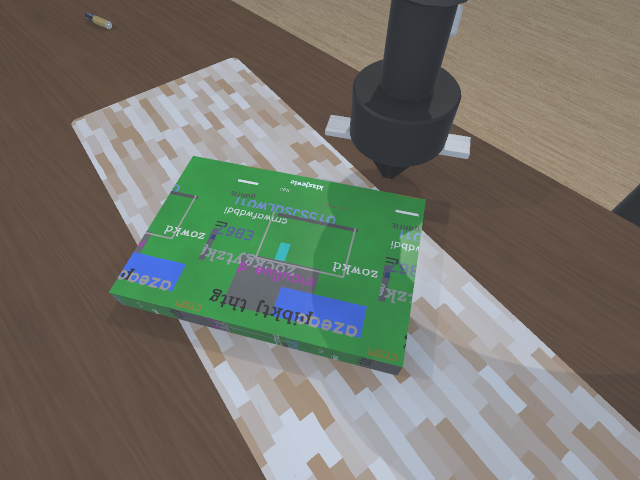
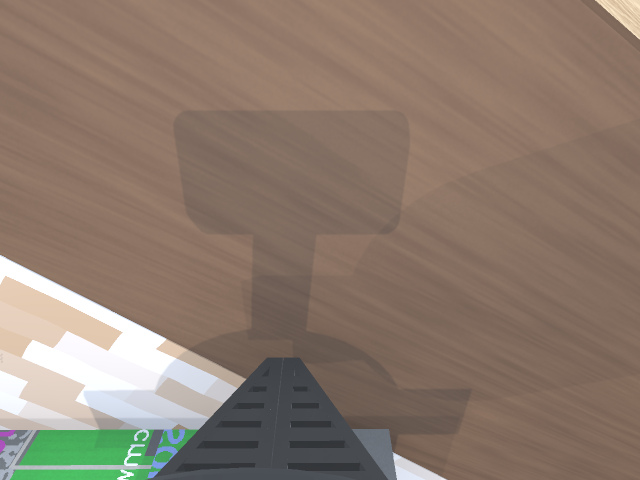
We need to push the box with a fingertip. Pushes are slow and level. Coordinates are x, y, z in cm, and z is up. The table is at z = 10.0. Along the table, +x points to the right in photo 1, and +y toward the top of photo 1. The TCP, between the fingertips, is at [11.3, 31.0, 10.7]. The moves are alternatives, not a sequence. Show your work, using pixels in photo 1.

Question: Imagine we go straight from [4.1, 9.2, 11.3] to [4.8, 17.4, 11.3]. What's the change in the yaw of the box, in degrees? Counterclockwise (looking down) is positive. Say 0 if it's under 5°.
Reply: Center of mass: [280, 249]
Path: [311, 420] to [322, 301]
Looking along the push, its line passes 3.9 cm right of the center of mass.
Pushing on the right turns it counterclockwise.
Answer: 10

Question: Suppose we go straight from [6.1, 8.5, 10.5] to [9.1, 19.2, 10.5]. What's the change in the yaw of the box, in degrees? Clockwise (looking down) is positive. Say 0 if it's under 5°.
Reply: Center of mass: [280, 249]
Path: [342, 433] to [376, 284]
Looking along the push, its line passes 8.3 cm right of the center of mass.
Pushing on the right turns it counterclockwise.
Answer: -25

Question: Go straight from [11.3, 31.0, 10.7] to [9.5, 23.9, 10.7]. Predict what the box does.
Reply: Center of mass: [280, 249]
Path: [388, 173] to [375, 234]
Looking along the push, its line passes 7.4 cm left of the center of mass.
Pushing on the left turns it clockwise.
Answer: It slides, and turns clockwise by about 15° (seen from above).

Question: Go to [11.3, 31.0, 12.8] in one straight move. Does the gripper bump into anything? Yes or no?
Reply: Path of the gripper's tip: [388, 173] to [392, 157]
Height above the table: 0.7 cm to 2.8 cm
Nothing is in the way.
Answer: No

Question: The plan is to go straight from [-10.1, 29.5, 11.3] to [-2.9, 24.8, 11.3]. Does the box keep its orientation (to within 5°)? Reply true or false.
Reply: Center of mass: [280, 249]
Path: [162, 182] to [232, 222]
Looking along the push, its line passes 0.1 cm right of the center of mass.
That leaves almost no lever to turn it.
Answer: true
